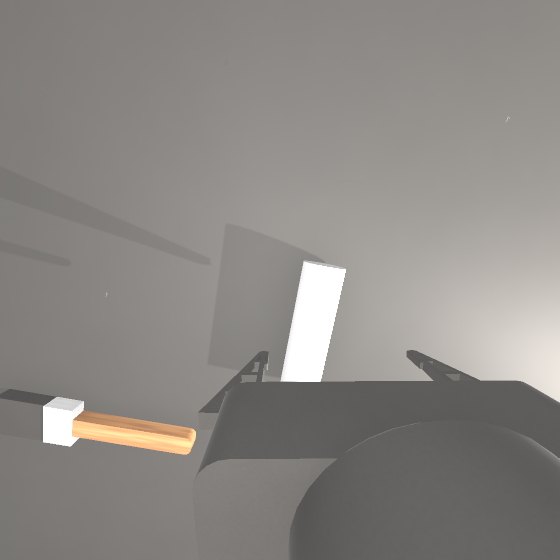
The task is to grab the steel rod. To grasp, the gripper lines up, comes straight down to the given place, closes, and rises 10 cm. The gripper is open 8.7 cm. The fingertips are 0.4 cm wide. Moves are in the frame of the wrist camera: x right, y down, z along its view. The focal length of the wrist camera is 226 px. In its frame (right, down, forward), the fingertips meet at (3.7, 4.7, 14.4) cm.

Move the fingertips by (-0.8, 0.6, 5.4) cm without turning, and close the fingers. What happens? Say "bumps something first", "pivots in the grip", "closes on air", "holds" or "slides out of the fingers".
holds

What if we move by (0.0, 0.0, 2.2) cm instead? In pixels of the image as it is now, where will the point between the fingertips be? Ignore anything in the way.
(329, 343)

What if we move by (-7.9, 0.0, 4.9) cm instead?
(229, 334)

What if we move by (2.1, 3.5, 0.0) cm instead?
(370, 408)

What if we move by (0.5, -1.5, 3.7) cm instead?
(332, 320)

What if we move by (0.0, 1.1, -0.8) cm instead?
(340, 376)

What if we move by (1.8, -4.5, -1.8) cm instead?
(377, 282)

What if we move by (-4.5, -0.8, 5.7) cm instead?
(270, 323)
